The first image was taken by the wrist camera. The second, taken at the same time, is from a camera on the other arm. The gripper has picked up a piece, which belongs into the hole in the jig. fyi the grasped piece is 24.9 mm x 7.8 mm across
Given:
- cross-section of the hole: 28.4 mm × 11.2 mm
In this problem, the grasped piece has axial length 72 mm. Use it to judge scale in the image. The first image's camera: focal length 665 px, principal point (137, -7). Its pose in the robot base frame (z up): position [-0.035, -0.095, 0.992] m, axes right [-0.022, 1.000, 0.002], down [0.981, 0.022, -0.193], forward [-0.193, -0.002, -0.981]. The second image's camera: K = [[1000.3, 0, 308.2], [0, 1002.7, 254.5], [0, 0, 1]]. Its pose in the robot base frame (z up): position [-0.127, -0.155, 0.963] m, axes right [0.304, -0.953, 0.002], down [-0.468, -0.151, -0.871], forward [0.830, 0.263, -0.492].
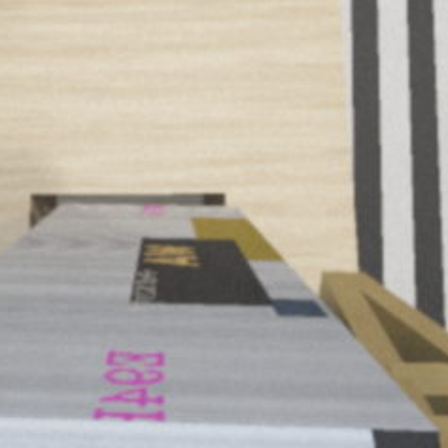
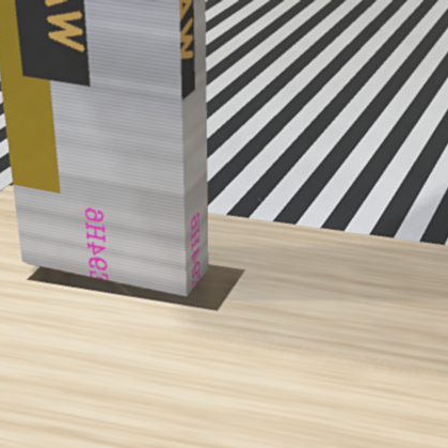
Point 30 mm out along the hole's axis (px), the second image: (117, 68)

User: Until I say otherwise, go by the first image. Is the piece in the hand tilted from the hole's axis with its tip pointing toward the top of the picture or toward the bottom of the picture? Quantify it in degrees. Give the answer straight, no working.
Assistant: 0 degrees

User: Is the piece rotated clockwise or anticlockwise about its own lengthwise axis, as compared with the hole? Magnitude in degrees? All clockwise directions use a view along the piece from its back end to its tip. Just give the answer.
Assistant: 1 degree clockwise

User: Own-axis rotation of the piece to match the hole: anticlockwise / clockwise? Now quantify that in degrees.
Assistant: 1 degree anticlockwise
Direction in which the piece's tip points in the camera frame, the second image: [-0.04, 0.86, 0.50]
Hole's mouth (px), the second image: (136, 274)
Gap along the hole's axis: 0.6 mm
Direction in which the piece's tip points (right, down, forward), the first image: [0.04, 0.19, 0.98]

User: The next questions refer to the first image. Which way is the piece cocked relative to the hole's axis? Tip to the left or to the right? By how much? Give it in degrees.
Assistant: 2 degrees right
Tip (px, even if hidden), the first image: (149, 232)
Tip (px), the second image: (115, 268)
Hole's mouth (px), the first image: (128, 234)
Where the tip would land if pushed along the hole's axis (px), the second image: (116, 272)
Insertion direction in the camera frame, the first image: [0.00, 0.19, 0.98]
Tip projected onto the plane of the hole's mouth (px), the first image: (149, 232)
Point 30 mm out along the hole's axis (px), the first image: (124, 283)
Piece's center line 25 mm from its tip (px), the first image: (144, 270)

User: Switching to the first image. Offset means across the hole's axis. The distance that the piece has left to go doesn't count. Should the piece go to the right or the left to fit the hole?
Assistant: It should go to the left.

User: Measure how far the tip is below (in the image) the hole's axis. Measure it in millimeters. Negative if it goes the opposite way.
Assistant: -0.3
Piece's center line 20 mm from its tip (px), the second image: (107, 137)
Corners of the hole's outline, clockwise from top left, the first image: (30, 194), (225, 192), (228, 275), (28, 276)
